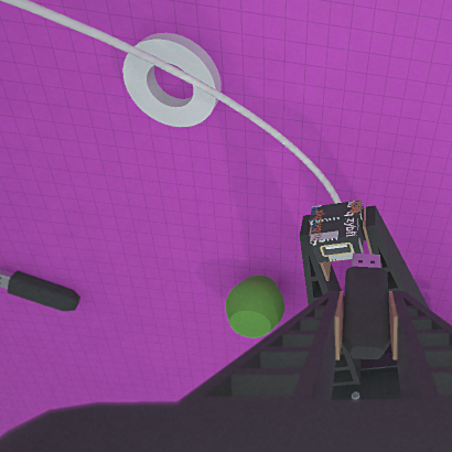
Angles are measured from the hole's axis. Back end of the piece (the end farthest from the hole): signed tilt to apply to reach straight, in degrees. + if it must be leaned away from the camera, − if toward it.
3°
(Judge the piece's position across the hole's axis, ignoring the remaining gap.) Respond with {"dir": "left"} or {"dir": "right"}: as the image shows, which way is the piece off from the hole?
{"dir": "right"}
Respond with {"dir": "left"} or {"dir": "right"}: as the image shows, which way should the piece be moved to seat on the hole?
{"dir": "left"}
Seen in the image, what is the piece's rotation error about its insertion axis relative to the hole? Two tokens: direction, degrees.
clockwise 15
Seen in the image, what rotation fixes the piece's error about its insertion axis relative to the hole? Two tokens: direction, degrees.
anticlockwise 15
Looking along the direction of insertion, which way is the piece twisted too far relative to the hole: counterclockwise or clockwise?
clockwise
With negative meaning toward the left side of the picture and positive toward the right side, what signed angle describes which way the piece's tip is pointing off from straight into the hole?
-2°
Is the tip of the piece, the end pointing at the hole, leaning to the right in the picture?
No
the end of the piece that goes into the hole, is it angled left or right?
left
